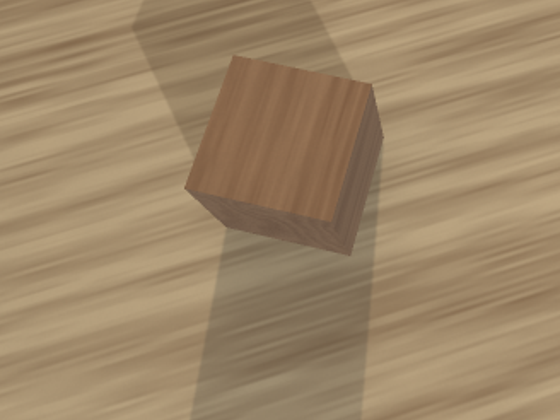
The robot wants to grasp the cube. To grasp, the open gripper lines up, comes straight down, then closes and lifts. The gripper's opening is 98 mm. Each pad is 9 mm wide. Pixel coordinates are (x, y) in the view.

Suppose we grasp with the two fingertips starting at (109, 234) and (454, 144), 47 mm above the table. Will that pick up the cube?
No.
